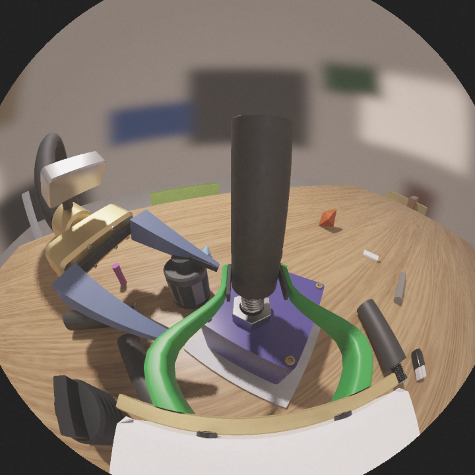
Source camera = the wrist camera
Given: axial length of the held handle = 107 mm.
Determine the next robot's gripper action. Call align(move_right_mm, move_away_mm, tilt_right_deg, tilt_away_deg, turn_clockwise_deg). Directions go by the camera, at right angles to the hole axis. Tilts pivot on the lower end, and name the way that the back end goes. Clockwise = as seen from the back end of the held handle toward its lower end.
align(0.0, 0.0, 0, 0, 0)

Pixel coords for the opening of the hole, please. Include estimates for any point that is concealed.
[251, 306]

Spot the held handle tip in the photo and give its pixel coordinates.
[251, 304]

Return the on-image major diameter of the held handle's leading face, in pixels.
21

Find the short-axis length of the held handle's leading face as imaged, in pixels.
16

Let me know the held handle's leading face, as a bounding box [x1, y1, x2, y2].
[241, 296, 262, 312]

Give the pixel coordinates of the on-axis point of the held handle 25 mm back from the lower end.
[254, 278]

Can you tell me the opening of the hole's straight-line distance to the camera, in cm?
12.1 cm

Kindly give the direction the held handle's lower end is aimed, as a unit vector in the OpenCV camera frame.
[0.00, 0.87, 0.48]

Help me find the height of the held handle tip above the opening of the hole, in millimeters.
2.0

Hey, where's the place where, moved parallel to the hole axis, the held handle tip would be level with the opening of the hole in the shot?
[251, 306]
